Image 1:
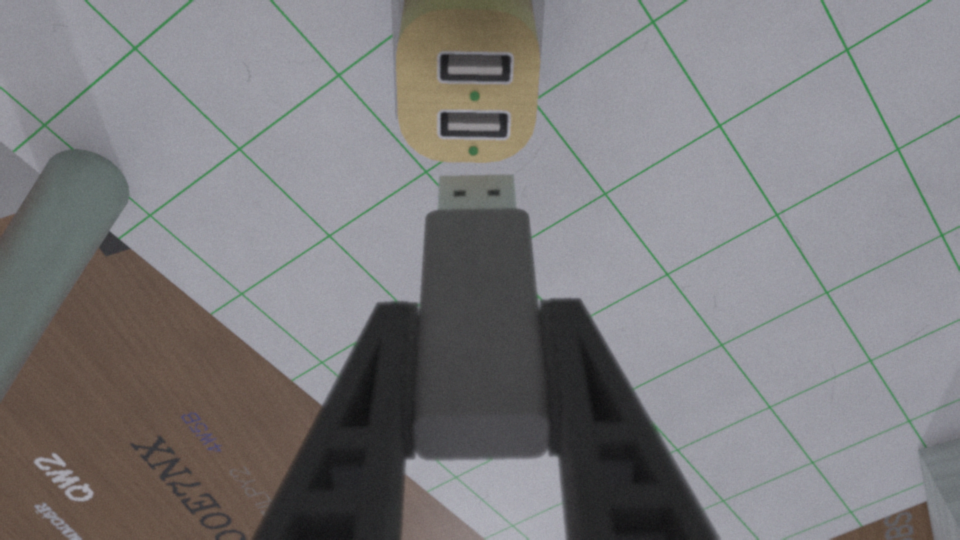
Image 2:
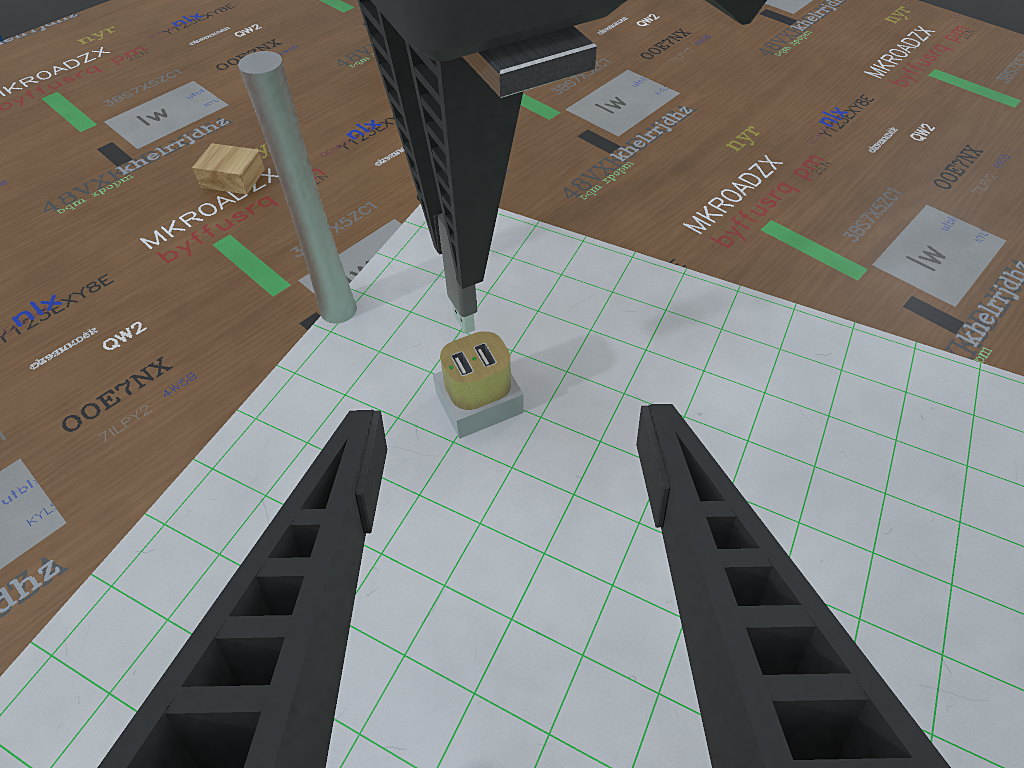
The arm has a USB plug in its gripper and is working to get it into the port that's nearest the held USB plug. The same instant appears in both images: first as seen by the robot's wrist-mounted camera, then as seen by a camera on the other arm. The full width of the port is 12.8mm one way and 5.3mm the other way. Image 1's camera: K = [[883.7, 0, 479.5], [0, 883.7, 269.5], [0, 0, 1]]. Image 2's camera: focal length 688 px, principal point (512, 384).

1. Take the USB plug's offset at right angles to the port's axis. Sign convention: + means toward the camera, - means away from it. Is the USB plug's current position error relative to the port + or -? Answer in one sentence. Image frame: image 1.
The error is +.
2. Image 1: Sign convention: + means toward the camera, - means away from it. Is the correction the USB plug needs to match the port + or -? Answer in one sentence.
The correction is -.
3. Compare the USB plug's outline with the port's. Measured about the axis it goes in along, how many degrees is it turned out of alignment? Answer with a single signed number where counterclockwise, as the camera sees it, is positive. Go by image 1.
+2 degrees
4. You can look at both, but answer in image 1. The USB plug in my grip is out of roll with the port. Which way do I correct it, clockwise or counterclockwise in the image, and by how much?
Clockwise, by 2°.
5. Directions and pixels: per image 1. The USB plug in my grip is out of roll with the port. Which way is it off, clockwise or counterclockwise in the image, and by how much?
Counterclockwise, by 2°.
